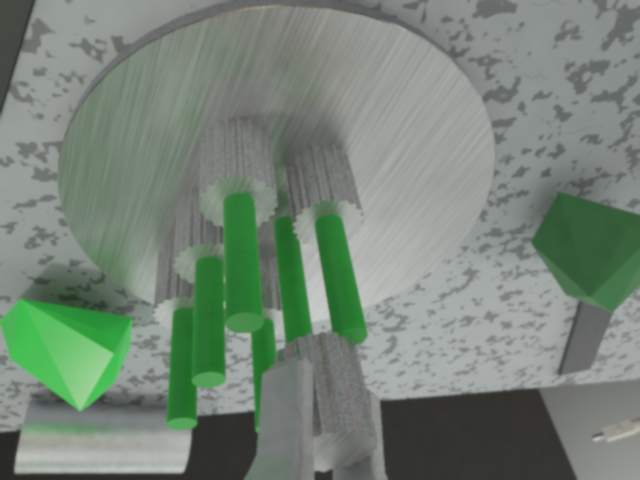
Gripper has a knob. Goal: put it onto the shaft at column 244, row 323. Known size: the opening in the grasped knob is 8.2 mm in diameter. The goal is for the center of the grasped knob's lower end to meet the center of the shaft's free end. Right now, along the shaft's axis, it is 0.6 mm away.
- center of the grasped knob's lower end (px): (316, 356)
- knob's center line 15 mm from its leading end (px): (325, 417)
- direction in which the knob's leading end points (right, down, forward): [-0.15, -0.71, 0.69]
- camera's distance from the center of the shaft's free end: 11.3 cm
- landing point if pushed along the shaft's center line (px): (315, 353)

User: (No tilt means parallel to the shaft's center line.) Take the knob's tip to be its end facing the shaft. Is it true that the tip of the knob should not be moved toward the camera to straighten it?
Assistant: No

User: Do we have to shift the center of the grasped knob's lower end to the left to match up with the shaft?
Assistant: yes

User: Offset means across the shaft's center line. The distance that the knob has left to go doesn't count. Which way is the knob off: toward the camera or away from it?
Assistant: Away from the camera, 16.1 mm.

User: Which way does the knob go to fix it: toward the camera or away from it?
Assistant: Toward the camera, 16.1 mm.
